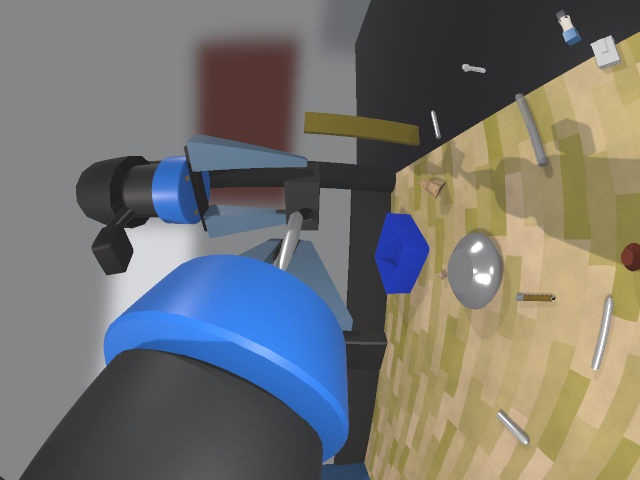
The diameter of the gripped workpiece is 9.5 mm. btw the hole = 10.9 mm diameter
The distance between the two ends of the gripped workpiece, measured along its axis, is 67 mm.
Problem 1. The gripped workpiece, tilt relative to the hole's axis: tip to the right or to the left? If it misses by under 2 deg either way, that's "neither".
Right
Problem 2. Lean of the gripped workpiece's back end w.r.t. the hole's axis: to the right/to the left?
Left
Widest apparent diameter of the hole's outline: 15 px
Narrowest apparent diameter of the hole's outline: 12 px
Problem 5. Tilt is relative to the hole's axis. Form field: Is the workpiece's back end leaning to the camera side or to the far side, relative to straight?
The back end leans 2° to the camera side.
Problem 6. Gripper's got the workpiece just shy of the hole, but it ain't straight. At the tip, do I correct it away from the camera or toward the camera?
Toward
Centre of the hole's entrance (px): (305, 214)
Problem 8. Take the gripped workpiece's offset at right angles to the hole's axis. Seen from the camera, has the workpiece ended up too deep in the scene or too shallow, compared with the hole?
Too shallow
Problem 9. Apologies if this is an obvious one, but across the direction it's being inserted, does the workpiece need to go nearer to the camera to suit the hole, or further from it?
further
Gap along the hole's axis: 2.2 mm
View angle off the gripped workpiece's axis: 33 deg
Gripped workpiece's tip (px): (297, 213)
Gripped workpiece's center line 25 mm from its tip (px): (292, 234)
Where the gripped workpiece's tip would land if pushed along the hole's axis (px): (297, 212)
